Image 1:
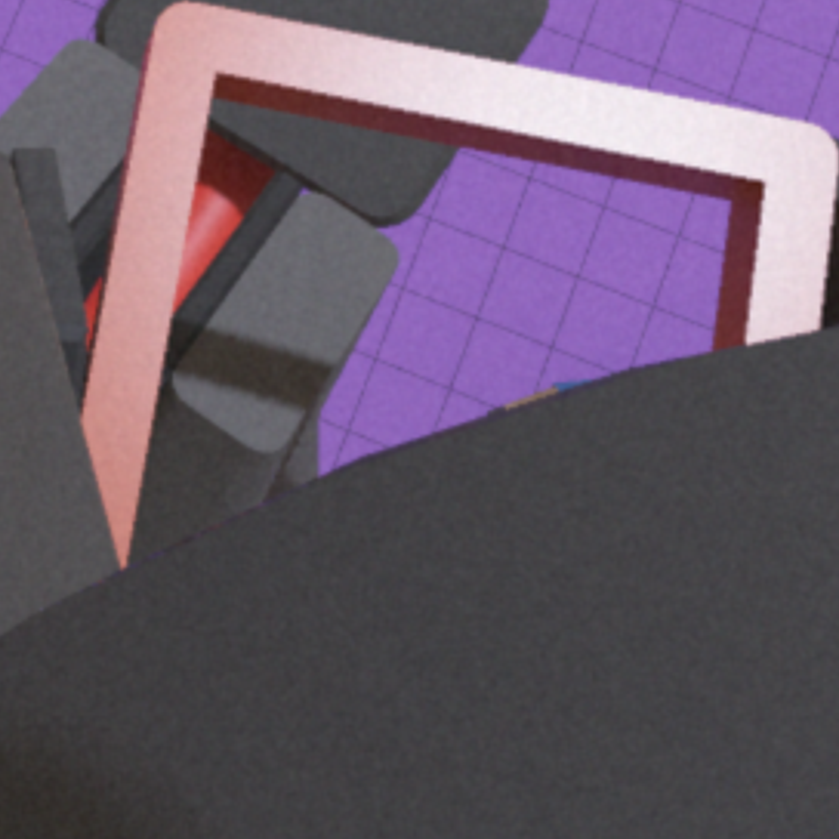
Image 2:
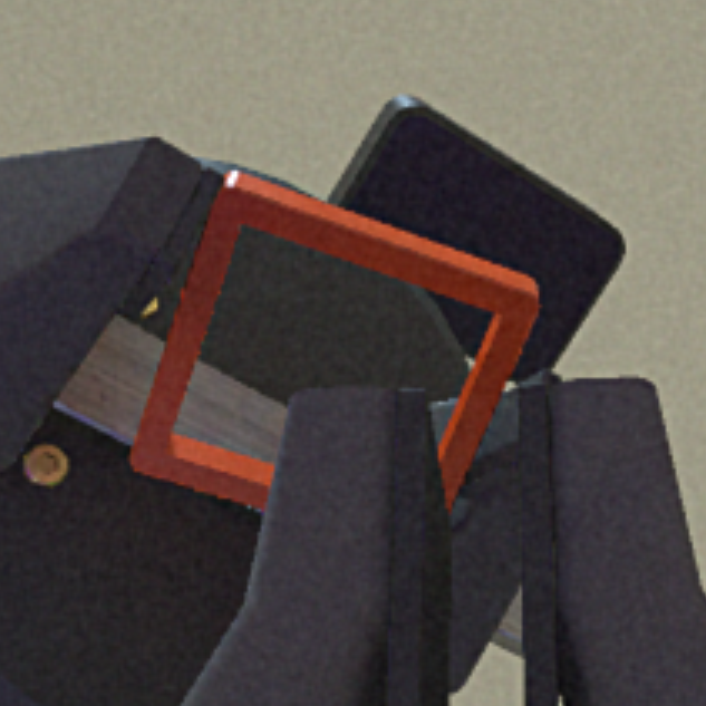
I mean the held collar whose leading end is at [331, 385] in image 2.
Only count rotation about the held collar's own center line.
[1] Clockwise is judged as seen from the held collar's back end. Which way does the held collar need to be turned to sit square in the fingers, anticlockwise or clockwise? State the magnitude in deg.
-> 13.0° anticlockwise
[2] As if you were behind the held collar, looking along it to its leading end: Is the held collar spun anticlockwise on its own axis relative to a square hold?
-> no
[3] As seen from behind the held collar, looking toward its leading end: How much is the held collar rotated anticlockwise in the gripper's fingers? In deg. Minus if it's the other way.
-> -13.0
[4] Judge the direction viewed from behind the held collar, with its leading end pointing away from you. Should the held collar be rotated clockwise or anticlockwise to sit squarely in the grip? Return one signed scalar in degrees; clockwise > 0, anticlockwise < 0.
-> -13.0
